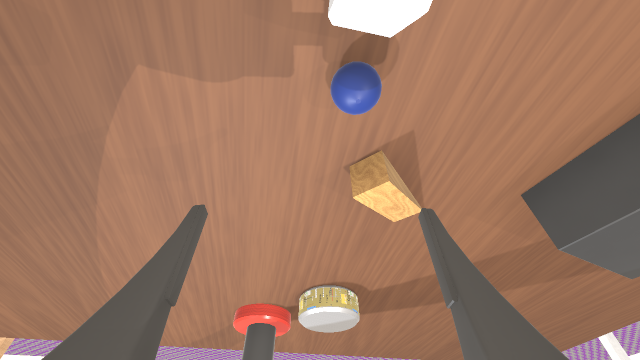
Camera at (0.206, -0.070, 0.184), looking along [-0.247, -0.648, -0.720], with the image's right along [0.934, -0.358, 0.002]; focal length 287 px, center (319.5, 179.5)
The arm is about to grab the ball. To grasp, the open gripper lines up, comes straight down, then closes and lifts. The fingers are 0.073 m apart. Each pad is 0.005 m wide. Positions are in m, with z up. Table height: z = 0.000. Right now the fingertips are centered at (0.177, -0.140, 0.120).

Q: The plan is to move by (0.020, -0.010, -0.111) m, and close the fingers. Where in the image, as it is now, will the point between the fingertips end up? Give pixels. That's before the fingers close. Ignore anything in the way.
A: (351, 75)

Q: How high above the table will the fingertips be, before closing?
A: 0.009 m

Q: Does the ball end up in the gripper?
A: Yes.

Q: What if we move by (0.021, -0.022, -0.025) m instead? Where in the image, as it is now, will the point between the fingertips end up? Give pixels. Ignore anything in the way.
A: (378, 184)

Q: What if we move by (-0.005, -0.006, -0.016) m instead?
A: (307, 192)

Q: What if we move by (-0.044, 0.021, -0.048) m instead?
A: (207, 124)

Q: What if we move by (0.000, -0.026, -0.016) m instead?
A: (336, 217)

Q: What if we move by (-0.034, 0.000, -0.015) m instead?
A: (236, 201)

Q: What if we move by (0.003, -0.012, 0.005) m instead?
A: (333, 239)

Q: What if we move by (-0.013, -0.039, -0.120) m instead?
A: (319, 121)
